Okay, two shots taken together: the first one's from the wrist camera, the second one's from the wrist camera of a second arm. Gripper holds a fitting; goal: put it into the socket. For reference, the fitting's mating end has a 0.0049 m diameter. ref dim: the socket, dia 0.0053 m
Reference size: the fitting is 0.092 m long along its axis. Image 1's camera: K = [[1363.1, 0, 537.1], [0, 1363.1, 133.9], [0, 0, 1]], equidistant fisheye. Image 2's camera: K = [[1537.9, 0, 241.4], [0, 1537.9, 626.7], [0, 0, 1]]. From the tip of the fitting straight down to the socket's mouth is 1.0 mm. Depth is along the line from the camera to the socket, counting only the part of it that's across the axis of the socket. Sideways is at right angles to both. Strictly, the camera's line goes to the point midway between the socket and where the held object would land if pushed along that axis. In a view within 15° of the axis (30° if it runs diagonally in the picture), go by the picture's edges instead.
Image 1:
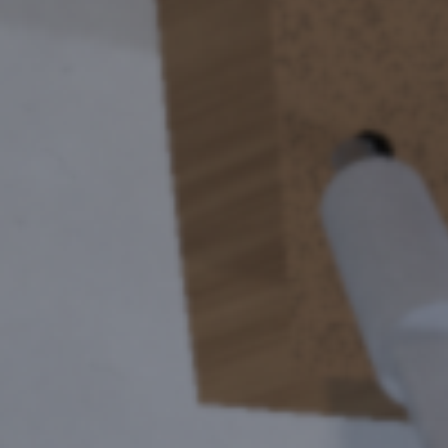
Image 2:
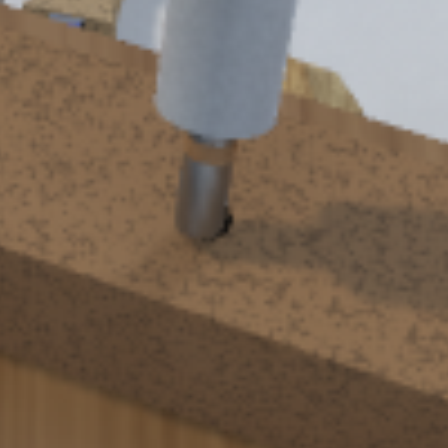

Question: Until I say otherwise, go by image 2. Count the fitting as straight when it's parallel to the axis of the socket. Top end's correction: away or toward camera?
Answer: toward
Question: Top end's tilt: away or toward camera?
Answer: away
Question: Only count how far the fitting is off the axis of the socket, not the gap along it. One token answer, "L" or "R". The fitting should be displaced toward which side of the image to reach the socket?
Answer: R
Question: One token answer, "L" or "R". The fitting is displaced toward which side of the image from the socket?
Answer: L
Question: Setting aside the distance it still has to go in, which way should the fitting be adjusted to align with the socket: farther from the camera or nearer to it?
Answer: Farther
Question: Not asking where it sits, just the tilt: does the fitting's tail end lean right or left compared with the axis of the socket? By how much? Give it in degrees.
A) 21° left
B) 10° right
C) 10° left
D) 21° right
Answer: B
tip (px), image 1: (352, 155)
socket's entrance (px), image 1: (370, 152)
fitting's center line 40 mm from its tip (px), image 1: (439, 357)
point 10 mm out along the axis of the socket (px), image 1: (353, 193)
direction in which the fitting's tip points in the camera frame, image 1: [-0.30, -0.42, 0.86]
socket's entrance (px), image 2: (205, 219)
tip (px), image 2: (198, 227)
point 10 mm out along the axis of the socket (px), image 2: (202, 146)
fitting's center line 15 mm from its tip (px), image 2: (220, 79)
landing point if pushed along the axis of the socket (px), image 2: (198, 233)
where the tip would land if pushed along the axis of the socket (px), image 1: (354, 151)
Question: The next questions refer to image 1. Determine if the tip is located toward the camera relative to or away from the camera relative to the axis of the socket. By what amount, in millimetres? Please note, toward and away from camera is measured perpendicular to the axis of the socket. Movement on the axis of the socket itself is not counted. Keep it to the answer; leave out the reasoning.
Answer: away, 0.8 mm
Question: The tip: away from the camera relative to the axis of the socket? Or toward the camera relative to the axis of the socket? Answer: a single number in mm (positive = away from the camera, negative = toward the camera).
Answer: +0.8
